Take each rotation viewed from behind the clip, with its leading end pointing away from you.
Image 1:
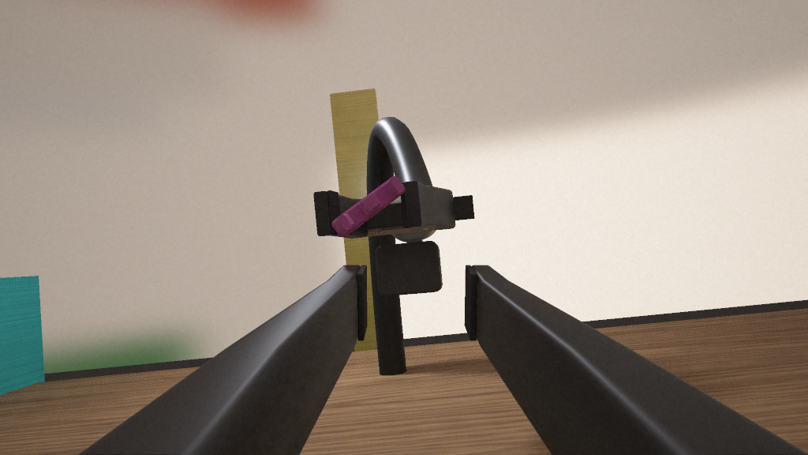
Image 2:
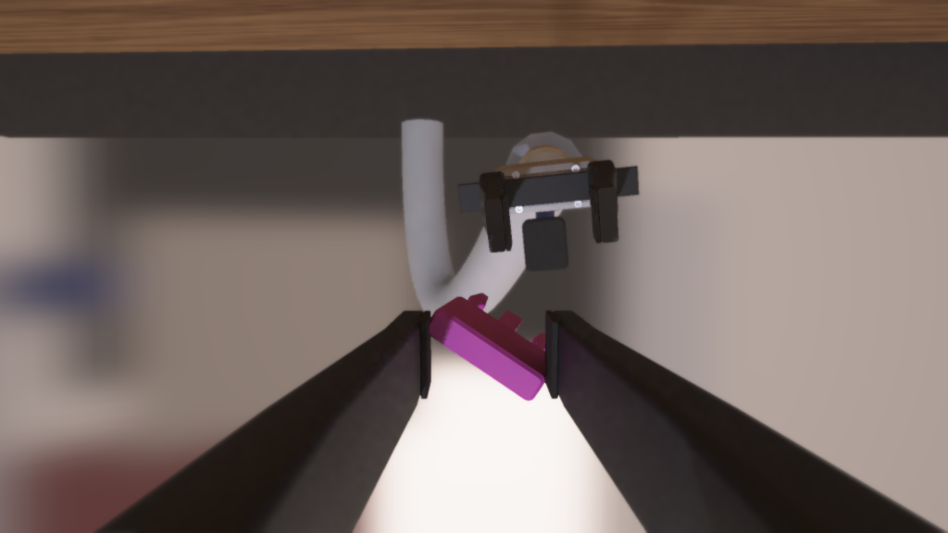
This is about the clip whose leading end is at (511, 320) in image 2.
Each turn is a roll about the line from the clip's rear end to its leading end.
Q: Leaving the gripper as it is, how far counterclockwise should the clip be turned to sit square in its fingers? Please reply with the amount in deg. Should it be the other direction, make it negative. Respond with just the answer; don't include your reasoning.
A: 31

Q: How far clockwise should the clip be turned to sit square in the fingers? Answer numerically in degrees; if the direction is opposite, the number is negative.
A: -31
